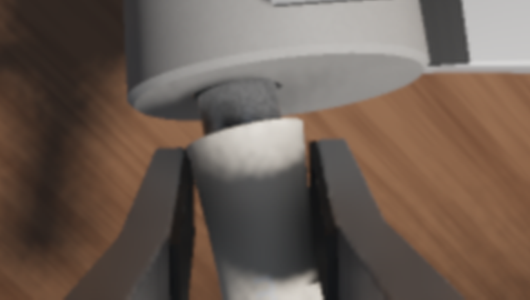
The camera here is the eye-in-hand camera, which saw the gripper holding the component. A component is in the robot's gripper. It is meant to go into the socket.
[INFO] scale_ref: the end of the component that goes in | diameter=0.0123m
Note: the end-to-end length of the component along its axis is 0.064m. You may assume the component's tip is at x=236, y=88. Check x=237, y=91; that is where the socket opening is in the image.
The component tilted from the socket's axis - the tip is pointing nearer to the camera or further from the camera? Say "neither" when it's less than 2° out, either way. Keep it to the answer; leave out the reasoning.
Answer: neither
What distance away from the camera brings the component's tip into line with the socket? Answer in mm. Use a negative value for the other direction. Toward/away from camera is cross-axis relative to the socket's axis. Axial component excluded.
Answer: 6
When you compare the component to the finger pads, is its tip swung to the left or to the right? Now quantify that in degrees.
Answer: 9° left
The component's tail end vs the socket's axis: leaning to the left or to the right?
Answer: right
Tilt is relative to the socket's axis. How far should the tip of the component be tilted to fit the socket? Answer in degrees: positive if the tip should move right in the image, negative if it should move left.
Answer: +5°
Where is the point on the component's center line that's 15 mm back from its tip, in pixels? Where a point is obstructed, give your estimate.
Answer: x=254, y=189
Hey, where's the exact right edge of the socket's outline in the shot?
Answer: x=280, y=86
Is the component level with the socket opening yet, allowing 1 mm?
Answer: yes
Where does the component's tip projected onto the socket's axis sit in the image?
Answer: x=237, y=95
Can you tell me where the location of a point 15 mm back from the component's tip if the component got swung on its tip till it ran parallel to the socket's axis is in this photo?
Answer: x=245, y=191
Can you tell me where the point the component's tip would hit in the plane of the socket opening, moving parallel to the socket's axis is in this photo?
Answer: x=235, y=84
